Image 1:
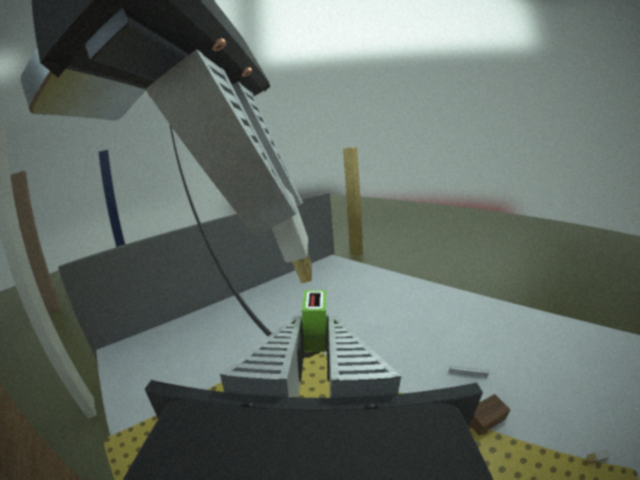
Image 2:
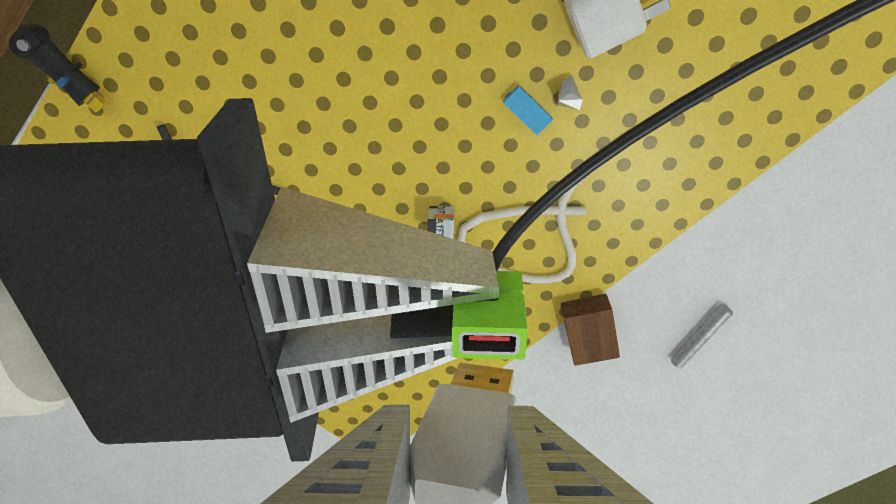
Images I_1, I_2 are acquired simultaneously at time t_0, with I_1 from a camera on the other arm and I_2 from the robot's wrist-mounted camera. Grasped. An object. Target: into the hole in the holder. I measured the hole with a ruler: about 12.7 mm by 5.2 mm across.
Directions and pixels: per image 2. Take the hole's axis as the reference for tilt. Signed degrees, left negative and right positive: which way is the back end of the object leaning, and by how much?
-10°

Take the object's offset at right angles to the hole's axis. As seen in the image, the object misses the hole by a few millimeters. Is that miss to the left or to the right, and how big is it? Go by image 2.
To the left, 1 mm

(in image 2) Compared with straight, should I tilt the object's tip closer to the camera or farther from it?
Closer to the camera.

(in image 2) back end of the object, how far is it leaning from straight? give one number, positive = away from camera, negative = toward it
-16°

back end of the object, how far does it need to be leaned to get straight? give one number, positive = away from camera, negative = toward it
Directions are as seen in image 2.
+16°

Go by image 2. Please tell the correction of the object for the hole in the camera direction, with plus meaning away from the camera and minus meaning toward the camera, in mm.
+3 mm

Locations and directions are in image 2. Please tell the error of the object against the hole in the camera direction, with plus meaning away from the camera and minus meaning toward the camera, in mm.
-3 mm

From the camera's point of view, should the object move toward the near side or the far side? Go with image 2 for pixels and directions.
Toward the far side.
